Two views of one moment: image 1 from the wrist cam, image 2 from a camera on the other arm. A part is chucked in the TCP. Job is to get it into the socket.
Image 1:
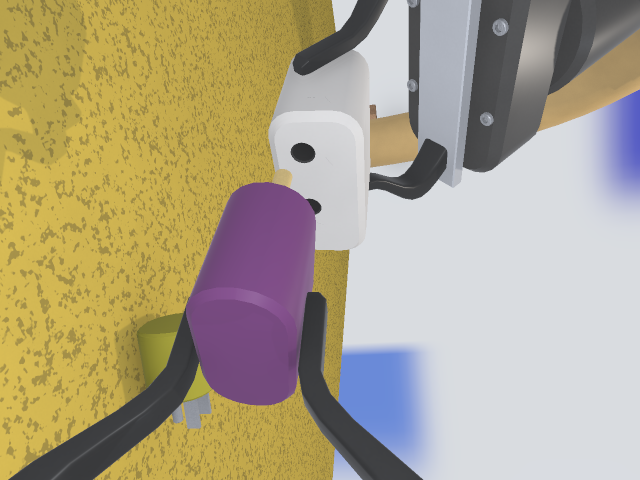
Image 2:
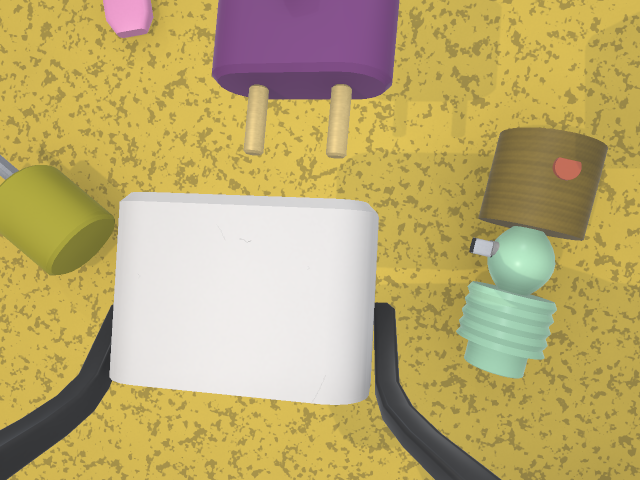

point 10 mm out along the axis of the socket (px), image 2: (282, 156)
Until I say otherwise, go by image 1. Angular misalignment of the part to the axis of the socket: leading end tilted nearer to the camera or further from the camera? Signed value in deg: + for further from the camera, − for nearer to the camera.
2
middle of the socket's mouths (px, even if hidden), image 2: (279, 203)
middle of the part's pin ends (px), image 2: (293, 155)
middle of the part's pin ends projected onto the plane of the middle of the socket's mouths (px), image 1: (291, 177)
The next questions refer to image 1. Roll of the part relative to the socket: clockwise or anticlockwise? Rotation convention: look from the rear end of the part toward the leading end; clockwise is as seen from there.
clockwise
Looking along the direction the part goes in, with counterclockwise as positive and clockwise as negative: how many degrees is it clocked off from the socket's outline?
-7°
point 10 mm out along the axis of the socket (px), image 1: (301, 206)
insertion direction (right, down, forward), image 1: [0.11, -0.73, 0.67]
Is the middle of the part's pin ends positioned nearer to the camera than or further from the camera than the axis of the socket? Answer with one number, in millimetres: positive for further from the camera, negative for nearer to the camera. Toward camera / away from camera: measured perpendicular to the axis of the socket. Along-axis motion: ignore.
0
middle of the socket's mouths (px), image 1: (306, 181)
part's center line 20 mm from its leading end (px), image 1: (269, 262)
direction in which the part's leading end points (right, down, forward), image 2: [-0.09, 1.00, -0.01]
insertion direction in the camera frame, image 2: [-0.05, 1.00, -0.02]
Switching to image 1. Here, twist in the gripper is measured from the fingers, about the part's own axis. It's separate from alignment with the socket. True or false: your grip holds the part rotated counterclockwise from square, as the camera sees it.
False
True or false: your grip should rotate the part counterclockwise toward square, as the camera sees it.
True
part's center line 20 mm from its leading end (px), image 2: (301, 64)
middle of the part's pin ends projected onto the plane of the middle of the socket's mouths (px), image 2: (290, 205)
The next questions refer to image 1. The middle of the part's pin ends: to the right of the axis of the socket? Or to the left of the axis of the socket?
left
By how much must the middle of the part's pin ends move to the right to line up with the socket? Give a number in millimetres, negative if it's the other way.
4
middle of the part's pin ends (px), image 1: (284, 204)
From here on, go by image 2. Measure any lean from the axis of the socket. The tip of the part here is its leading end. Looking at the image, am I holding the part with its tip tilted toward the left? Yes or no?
Yes
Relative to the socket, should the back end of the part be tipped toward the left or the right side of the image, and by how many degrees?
Toward the left side, 2 degrees
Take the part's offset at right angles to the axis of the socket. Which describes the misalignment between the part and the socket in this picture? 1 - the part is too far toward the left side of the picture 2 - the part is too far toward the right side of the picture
2
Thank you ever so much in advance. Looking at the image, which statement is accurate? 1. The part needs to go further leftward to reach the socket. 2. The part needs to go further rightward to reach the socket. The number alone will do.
1
